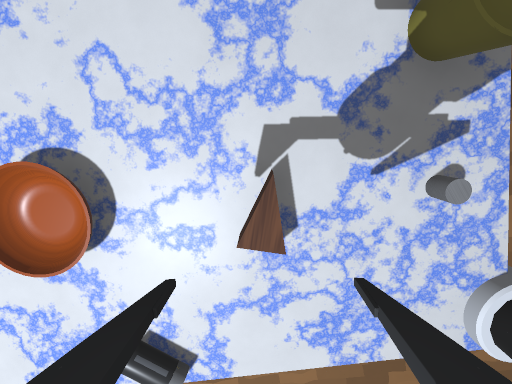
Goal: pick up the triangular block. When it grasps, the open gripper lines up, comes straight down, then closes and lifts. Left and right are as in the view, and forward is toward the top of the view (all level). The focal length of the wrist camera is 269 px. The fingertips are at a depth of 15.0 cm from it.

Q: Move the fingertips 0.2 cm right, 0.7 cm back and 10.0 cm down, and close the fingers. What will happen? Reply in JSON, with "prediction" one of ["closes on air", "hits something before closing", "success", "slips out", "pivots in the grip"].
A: {"prediction": "success"}

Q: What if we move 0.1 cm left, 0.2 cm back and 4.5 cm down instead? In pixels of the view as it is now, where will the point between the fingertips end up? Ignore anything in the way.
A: [261, 253]

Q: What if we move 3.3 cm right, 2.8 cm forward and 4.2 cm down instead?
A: [311, 213]
